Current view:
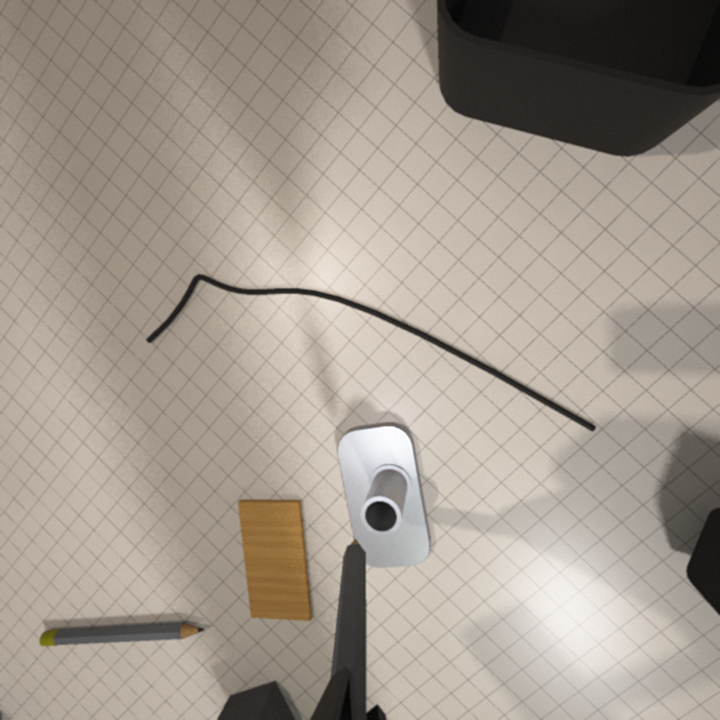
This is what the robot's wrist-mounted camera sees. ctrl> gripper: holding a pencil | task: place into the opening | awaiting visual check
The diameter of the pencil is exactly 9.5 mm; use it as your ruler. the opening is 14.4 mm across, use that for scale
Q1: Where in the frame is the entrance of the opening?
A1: (380, 516)
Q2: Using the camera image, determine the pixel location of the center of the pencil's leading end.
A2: (355, 540)
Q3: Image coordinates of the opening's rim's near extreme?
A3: (385, 502)
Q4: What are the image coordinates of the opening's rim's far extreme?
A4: (375, 530)
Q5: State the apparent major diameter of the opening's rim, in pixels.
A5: 33 px
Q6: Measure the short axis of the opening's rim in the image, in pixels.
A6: 30 px
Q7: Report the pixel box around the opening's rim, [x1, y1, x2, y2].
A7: [364, 500, 396, 531]
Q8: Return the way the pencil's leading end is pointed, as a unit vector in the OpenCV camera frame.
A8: [0.01, -0.02, 1.00]
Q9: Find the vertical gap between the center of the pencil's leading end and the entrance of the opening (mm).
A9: 5.5 mm
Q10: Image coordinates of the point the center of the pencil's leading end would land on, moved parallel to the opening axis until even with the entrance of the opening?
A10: (357, 533)
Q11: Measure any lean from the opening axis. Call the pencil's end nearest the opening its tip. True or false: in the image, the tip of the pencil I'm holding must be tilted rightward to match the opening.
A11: True
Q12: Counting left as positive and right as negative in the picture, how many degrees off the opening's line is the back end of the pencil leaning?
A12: -8°
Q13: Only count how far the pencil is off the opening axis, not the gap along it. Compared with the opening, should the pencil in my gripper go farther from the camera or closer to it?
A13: It should go closer to the camera.
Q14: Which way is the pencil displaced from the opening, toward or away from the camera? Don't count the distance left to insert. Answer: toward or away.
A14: away
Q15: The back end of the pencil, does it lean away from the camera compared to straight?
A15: No
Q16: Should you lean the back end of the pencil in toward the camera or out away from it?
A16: away
